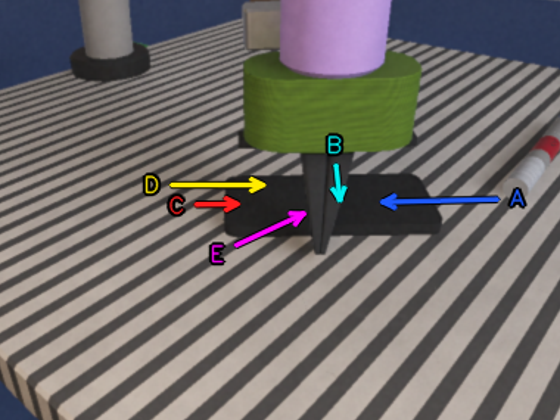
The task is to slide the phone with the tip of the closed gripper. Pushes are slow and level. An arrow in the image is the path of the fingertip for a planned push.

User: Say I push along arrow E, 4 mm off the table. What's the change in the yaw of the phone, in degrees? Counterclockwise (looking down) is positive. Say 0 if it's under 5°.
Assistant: -16
